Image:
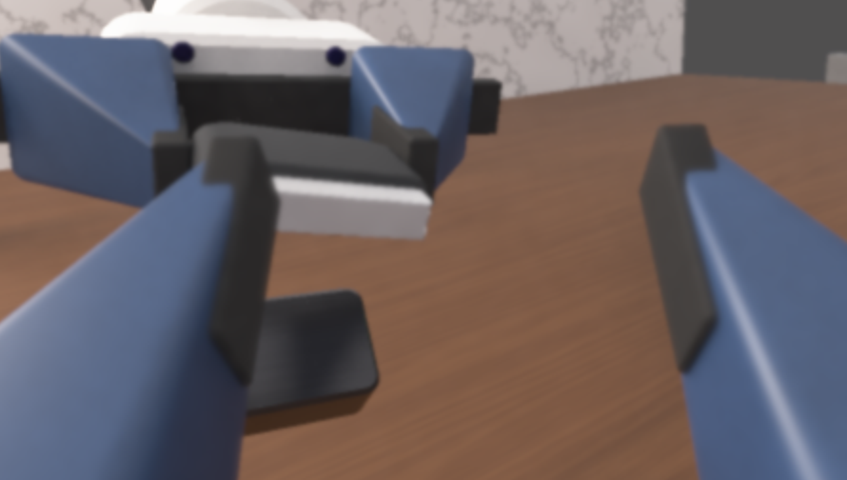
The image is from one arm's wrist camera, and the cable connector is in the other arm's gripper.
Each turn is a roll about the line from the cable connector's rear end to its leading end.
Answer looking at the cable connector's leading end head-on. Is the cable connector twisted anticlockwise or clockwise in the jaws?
clockwise

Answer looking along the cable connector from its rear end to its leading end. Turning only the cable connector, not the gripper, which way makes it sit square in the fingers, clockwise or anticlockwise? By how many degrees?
clockwise, 8°

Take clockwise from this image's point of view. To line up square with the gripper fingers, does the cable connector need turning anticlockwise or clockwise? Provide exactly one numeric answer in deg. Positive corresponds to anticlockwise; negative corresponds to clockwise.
8

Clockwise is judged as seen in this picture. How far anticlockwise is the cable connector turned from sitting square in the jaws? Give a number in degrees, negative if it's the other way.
-8
